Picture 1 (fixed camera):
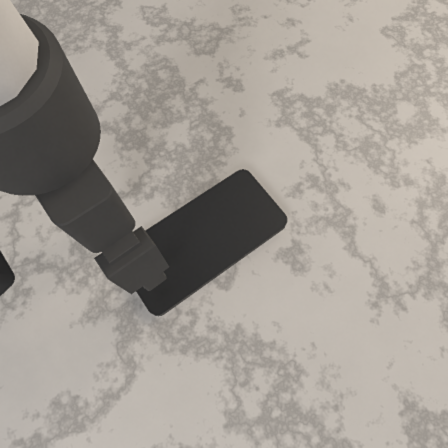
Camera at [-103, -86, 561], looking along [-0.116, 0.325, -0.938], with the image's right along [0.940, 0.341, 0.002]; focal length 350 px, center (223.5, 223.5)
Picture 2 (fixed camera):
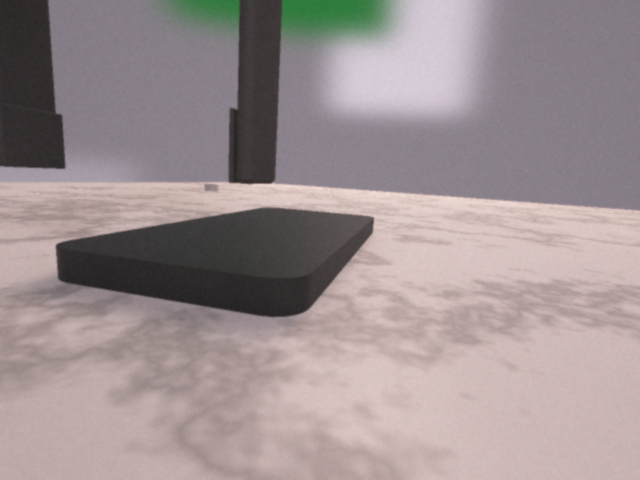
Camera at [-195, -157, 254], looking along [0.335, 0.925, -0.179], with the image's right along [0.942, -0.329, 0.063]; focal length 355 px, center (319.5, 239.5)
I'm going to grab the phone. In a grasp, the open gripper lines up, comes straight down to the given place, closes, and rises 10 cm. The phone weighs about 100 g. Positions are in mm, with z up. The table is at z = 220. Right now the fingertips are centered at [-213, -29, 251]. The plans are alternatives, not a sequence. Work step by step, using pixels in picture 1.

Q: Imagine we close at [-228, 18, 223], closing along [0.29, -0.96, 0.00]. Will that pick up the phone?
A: Open fingertips: [139, 244] and [149, 176]
Their height above the table: 3 mm
Way in: a finger hits the phone at [128, 242].
Answer: No

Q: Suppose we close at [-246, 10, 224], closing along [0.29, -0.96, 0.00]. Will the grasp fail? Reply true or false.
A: Open fingertips: [119, 244] and [131, 177]
Their height above the table: 4 mm
Way in: a finger hits the phone at [127, 244].
Answer: true
